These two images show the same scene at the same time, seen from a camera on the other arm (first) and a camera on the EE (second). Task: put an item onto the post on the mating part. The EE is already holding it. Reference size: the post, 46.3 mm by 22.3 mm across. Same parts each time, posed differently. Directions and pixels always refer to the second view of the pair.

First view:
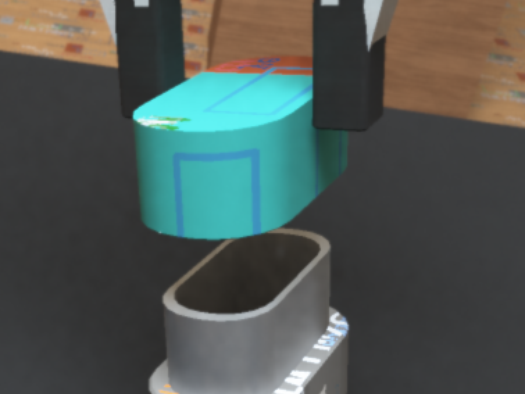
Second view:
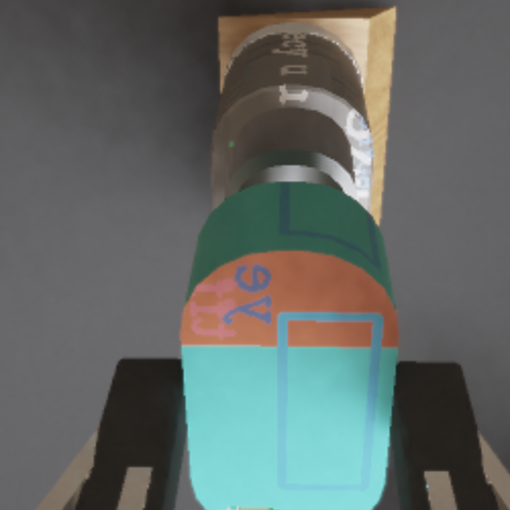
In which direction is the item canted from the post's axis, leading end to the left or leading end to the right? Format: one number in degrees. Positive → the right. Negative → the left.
0.0
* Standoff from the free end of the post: 16.6 mm

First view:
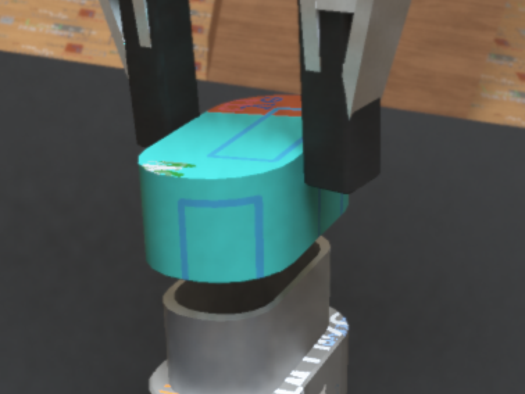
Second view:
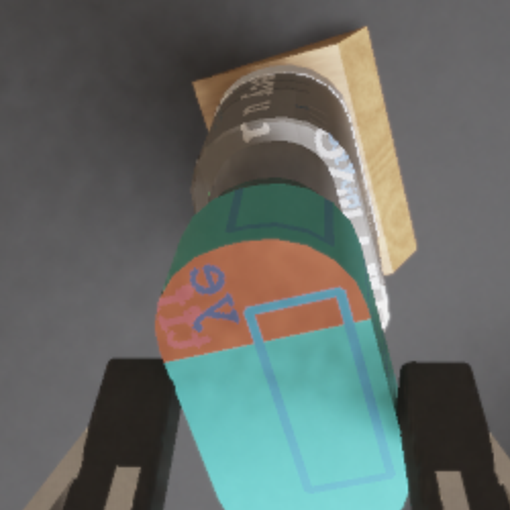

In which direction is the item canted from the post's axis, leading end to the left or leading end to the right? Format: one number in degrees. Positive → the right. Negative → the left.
0.0
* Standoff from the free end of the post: 8.9 mm
